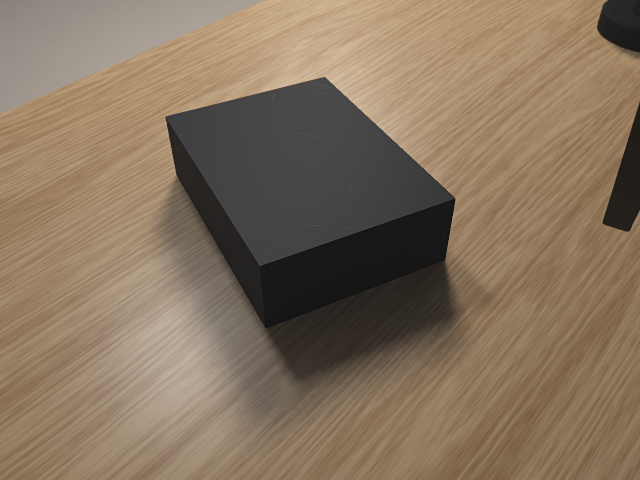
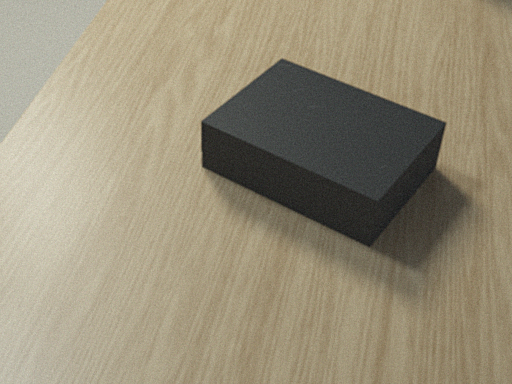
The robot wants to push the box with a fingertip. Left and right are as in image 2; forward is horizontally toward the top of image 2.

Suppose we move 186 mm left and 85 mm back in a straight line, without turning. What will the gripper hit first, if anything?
Nothing
